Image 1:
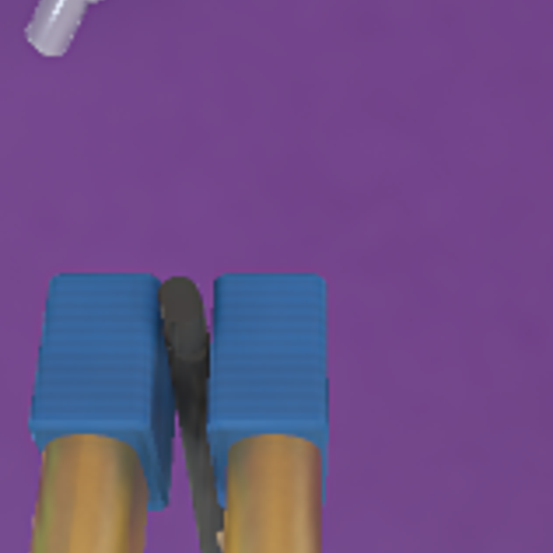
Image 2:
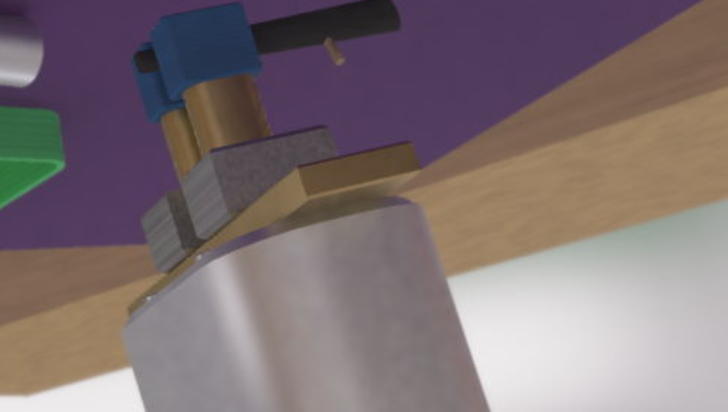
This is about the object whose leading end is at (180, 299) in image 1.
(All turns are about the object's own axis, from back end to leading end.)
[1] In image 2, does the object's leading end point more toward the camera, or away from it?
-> Toward

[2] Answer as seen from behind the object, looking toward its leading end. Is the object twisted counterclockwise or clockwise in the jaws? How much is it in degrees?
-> Clockwise, 20°
